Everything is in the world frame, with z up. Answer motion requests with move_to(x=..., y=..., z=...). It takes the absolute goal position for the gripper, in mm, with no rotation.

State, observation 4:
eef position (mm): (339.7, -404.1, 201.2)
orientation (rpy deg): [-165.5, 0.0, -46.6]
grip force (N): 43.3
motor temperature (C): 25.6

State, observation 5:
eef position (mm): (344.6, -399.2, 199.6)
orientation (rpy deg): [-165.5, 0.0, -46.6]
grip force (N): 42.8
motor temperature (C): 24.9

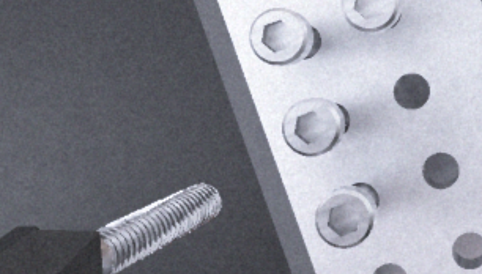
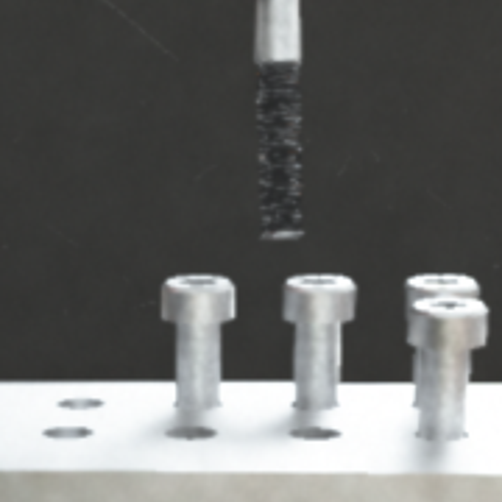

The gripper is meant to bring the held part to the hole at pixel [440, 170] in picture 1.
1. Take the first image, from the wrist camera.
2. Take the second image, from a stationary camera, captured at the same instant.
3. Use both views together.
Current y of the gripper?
-399.2
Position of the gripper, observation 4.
(339.7, -404.1, 201.2)
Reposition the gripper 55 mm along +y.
move_to(x=344.6, y=-344.2, z=199.6)
